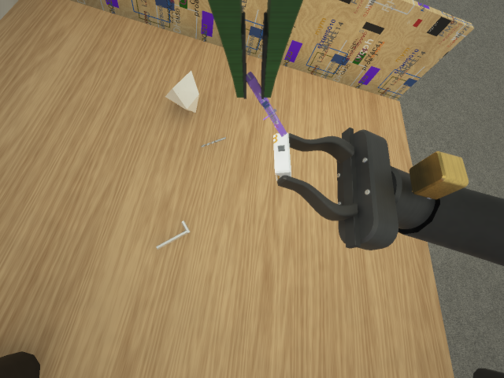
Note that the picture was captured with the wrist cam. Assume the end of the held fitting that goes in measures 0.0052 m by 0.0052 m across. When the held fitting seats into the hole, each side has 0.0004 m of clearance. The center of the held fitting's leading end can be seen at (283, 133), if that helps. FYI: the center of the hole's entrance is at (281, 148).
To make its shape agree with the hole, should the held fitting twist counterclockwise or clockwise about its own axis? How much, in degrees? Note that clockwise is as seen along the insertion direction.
Hard to tell from this view: somewhere between 40° clockwise and 5° counterclockwise. I'd look again from closer, or from another side.
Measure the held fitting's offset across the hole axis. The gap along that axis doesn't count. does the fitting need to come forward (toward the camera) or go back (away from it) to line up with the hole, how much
forward, 6.4 mm
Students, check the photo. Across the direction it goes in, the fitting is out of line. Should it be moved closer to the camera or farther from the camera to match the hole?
Closer
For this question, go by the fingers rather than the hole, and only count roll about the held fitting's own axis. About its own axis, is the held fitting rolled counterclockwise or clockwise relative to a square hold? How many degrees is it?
Unclear from this view: probably between 9° counterclockwise and 54° counterclockwise. I'd look again from closer, or from another side.
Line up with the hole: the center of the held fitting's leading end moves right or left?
Left
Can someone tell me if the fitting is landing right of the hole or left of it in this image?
It's landing right of it.
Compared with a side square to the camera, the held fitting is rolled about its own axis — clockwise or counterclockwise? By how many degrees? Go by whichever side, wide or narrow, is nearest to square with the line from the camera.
Hard to tell from this view: somewhere between 19° clockwise and 26° counterclockwise. A closer look or another angle would help.
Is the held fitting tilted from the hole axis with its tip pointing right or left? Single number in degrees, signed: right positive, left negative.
15
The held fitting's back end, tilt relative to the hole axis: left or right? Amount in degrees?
15° left
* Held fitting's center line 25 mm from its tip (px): (272, 115)
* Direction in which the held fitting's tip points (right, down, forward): [0.42, 0.32, 0.85]
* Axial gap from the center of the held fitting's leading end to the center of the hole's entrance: 11.8 mm
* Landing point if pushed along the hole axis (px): (283, 141)
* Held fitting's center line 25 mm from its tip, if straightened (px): (281, 113)
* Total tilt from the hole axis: 15°
